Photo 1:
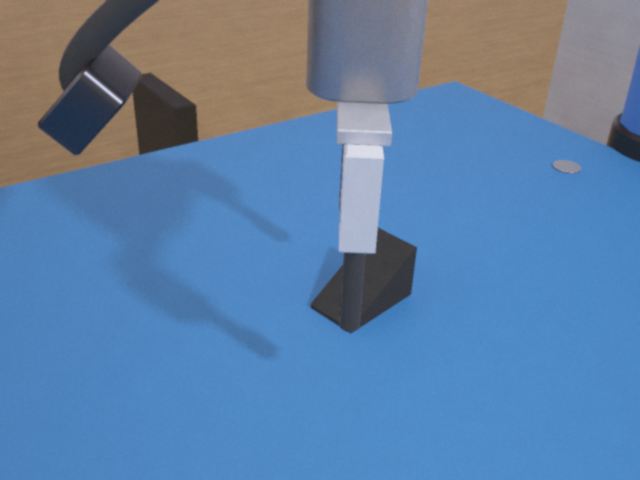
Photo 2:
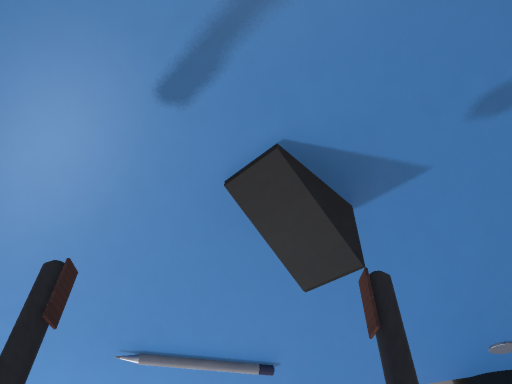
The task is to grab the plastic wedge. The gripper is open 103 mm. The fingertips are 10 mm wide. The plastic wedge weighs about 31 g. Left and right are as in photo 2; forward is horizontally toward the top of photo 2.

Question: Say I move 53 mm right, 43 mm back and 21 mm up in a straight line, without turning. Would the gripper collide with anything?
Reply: No.
